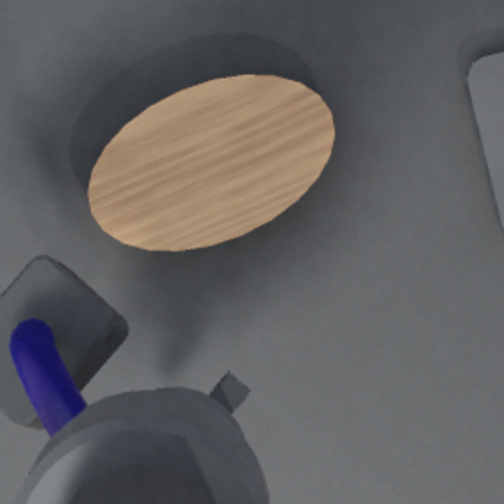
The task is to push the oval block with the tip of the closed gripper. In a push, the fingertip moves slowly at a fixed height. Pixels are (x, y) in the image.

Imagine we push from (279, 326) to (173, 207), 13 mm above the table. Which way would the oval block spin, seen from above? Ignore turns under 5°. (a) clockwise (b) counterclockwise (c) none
a
